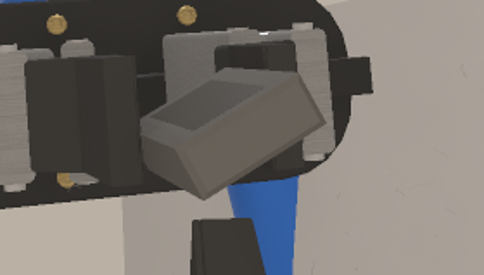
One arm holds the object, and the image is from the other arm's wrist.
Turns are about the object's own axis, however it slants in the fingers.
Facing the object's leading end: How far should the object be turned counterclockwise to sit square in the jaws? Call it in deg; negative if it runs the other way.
-25
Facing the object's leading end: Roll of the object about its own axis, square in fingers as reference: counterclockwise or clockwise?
Counterclockwise
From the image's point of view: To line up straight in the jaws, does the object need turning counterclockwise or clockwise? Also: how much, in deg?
25 deg clockwise
